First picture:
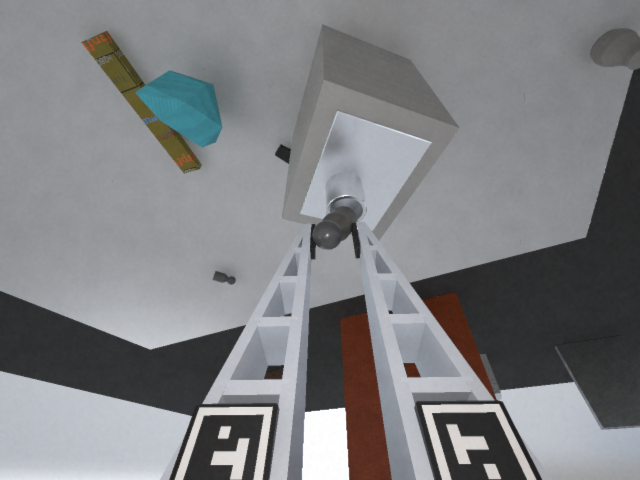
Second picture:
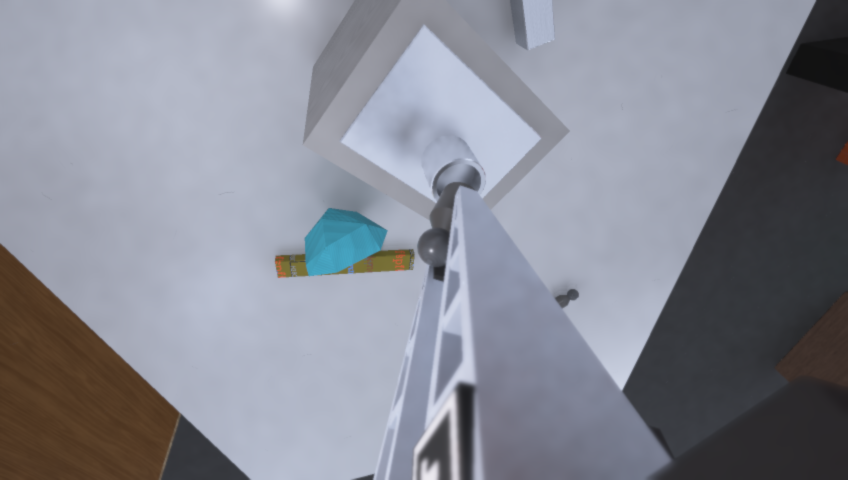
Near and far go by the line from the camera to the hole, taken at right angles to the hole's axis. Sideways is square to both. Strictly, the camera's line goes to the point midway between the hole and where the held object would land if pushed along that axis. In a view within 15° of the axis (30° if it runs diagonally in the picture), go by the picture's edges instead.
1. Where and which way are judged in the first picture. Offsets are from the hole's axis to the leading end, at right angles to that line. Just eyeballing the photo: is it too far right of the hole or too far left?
It's too far left.

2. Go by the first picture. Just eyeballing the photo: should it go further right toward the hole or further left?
It should go further right.

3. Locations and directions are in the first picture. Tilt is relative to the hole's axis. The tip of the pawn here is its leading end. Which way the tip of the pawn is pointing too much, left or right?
It points too much to the right.

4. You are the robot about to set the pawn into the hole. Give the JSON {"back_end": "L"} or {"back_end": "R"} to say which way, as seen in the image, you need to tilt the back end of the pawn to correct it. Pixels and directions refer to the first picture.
{"back_end": "R"}

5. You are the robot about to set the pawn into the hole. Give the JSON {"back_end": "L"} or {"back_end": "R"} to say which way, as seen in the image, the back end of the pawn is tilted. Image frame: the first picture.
{"back_end": "L"}

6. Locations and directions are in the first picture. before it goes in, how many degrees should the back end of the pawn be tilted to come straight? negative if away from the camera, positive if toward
-30°
